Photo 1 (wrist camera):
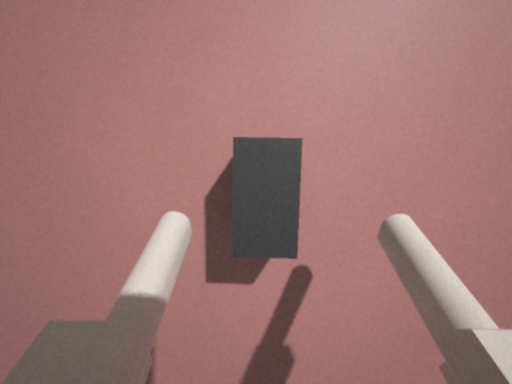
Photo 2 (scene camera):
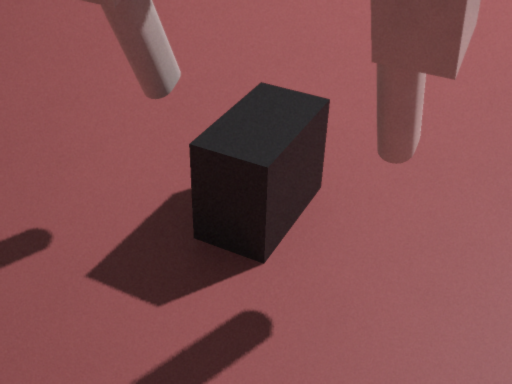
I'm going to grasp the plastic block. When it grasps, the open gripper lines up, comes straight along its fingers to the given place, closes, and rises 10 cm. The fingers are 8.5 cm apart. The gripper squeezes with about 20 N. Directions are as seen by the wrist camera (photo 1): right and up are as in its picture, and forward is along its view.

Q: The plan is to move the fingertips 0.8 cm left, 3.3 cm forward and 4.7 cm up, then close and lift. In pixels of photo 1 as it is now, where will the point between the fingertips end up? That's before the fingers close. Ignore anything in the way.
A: (264, 139)

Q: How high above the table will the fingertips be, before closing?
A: 2.0 cm

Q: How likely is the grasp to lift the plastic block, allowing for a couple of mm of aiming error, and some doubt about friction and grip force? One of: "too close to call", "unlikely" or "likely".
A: likely
